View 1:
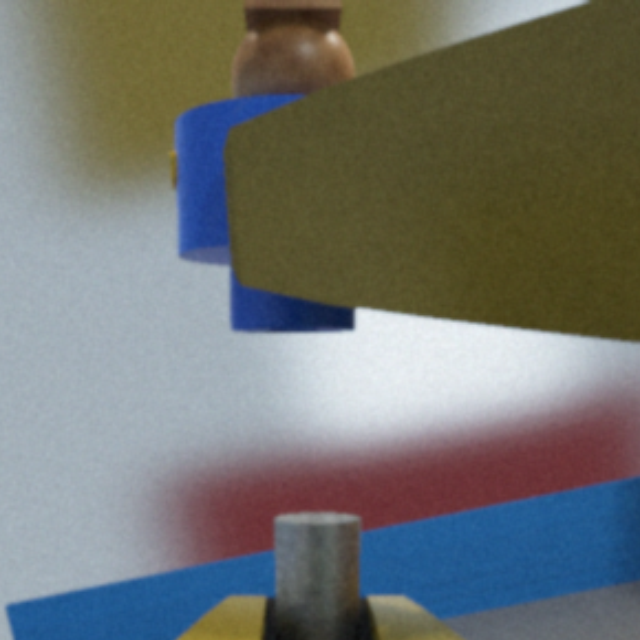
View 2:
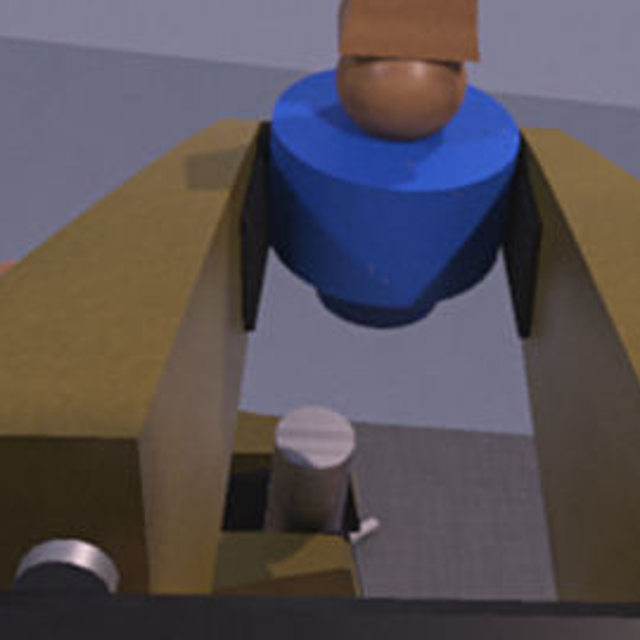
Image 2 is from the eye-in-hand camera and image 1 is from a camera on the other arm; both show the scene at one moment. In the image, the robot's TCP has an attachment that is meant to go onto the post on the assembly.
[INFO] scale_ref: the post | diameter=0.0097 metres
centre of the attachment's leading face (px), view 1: [293, 331]
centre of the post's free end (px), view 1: [317, 518]
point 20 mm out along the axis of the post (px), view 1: [318, 338]
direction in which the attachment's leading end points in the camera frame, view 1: [0.00, 0.98, 0.18]
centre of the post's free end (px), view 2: [315, 436]
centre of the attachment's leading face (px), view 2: [377, 287]
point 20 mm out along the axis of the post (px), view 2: [333, 308]
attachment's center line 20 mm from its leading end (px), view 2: [394, 139]
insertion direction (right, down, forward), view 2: [-0.14, 0.88, 0.45]
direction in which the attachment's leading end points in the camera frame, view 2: [-0.10, 0.89, 0.45]
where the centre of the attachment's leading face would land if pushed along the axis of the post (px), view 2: [354, 421]
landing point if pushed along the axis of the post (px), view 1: [293, 513]
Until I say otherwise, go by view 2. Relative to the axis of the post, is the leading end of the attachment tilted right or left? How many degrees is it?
2° right
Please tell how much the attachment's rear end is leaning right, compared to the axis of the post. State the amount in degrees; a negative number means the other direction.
-2
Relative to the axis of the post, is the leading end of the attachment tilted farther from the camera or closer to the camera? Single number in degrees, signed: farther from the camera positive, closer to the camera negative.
0
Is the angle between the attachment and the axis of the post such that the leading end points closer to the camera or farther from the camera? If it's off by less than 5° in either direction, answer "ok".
ok
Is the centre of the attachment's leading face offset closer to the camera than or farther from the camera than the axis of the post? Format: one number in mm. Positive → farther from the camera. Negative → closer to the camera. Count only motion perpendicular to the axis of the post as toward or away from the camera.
3.4
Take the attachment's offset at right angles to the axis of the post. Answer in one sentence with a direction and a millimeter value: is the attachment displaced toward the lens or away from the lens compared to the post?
It is displaced 3.4 mm away from the lens.
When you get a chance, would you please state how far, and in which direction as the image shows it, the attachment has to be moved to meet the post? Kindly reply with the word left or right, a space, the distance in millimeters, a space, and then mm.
left 4.5 mm
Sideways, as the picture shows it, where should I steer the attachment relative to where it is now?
Further left
